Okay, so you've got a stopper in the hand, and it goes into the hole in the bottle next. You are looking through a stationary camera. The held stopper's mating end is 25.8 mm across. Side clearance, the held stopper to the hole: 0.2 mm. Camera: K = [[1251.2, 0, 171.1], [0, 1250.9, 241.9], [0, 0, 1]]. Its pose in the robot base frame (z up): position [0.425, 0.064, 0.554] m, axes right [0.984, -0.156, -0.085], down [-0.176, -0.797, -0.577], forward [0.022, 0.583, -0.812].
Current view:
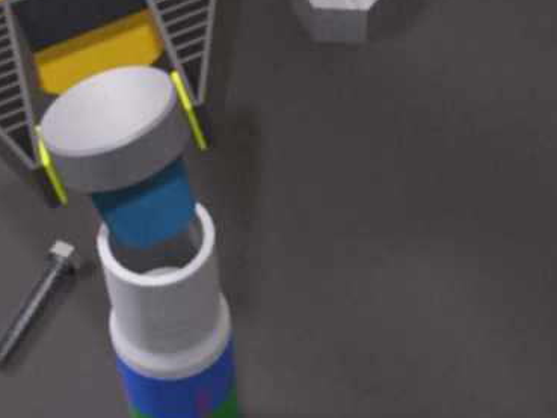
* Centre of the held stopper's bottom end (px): x=152, y=216
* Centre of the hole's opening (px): x=155, y=236
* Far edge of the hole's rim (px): x=149, y=197
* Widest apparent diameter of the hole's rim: 98 px
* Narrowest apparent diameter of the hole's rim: 79 px
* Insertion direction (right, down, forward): [0.09, 0.58, 0.81]
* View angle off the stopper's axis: 55 degrees
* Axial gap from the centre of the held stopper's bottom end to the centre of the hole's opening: 9.0 mm
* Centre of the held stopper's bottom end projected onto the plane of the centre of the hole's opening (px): x=156, y=236
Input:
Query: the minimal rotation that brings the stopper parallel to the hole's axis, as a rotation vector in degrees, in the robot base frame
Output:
[17, 11, 0]
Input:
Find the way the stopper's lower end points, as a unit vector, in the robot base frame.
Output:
[0.19, -0.30, -0.94]
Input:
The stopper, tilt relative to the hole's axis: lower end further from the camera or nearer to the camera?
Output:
Nearer
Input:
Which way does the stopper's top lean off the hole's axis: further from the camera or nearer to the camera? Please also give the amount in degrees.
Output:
Further, 17 degrees
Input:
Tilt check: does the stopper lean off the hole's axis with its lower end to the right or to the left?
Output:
Right
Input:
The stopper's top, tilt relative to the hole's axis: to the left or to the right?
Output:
Left
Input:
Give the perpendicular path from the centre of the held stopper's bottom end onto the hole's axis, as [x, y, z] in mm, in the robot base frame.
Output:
[0.0, 0.1, 0.0]
